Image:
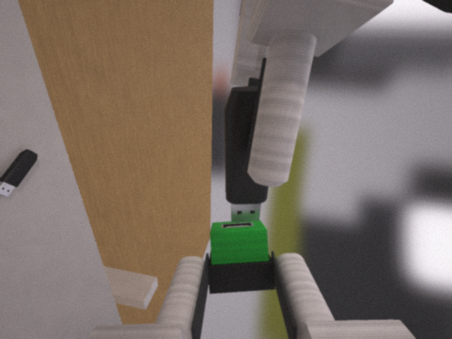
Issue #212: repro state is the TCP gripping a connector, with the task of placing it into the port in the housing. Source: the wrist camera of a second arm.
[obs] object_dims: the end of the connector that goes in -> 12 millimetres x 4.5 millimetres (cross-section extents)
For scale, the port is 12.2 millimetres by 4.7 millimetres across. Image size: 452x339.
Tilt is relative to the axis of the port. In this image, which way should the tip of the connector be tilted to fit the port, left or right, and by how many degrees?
Right, 4 degrees
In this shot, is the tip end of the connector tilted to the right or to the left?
It's tilted to the left.
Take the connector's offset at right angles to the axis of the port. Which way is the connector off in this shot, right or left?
It's off to the right.
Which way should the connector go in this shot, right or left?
It should go left.
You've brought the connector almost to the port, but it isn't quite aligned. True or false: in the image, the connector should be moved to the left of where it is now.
True
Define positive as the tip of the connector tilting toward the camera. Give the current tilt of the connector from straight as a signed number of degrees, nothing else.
-32
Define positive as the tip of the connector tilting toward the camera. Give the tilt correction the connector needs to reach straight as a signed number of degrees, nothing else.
32
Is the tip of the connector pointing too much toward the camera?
No
